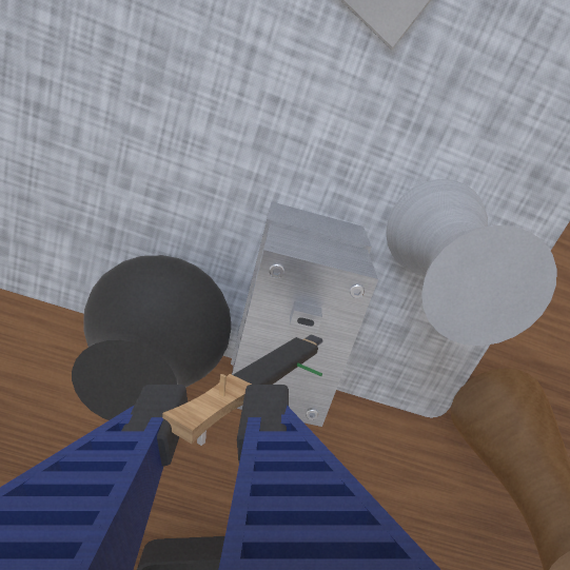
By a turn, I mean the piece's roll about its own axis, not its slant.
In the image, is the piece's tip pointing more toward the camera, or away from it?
Away
